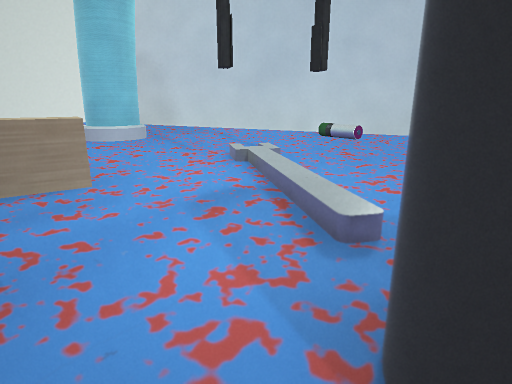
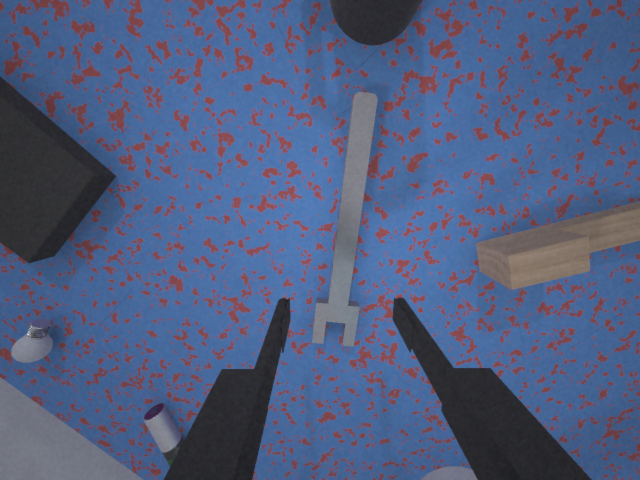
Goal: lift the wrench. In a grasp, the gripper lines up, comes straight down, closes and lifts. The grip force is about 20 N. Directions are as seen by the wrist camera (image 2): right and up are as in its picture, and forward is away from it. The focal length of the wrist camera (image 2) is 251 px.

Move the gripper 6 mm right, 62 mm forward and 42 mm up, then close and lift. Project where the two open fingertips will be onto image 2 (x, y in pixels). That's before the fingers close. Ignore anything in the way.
(305, 244) and (380, 243)

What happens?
It's held firmly, and lifts cleanly.

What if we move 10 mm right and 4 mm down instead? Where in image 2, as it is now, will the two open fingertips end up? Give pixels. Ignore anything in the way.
(305, 315) and (408, 314)

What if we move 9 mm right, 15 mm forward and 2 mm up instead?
(305, 301) and (399, 300)

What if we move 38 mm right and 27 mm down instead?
(346, 348) and (449, 348)

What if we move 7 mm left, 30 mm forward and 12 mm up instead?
(286, 283) and (373, 282)

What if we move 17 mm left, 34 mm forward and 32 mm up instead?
(273, 257) and (359, 257)

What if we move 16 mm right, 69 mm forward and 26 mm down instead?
(316, 317) and (389, 316)

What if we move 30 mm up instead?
(290, 263) and (393, 263)

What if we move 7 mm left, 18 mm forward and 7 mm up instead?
(283, 292) and (376, 291)
